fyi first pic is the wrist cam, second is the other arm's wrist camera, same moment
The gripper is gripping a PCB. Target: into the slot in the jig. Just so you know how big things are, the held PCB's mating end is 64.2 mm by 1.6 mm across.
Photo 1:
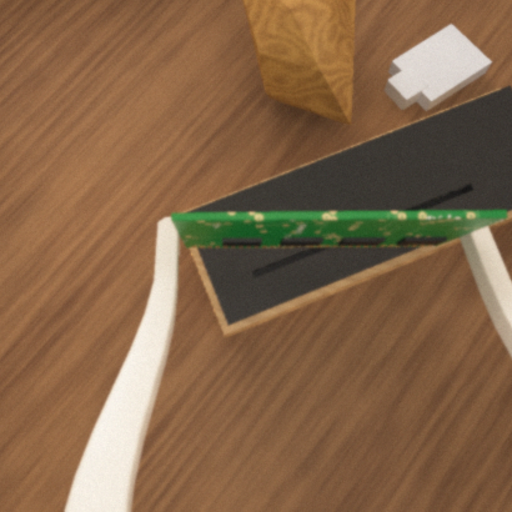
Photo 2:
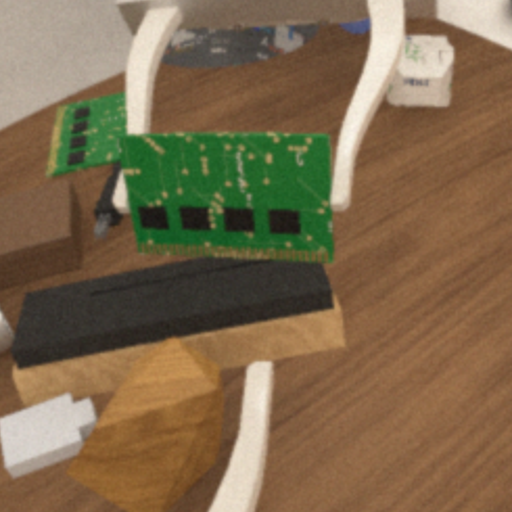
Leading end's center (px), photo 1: x=309, y=244
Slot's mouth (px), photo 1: x=364, y=230
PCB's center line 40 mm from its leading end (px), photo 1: x=336, y=216
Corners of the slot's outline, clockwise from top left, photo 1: x=254, y=270, x=467, y=184, x=471, y=191, x=257, y=277
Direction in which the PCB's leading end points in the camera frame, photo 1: [0.04, 0.19, 0.98]
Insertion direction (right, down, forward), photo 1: [0.01, 0.20, 0.98]
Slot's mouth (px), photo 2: x=185, y=275
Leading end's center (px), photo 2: x=232, y=256
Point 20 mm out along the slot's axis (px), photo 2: x=173, y=220
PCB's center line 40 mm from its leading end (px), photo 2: x=218, y=137
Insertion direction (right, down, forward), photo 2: [0.06, 0.77, 0.64]
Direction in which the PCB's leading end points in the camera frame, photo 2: [0.02, 0.77, 0.63]
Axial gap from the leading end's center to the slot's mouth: 4.5 mm
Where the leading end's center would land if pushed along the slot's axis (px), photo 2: x=234, y=268
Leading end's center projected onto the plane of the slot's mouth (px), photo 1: x=307, y=247
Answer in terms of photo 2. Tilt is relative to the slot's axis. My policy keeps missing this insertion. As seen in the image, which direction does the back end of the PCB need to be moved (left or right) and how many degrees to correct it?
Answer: Left, 2 degrees
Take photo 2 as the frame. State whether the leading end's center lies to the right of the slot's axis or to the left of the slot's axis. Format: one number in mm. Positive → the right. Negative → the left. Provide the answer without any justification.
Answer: 16.0
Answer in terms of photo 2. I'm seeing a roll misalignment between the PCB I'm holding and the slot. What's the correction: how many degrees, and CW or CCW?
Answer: 22° CCW
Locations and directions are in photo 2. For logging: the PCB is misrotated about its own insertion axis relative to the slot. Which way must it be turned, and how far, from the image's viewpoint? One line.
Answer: counterclockwise 22 degrees
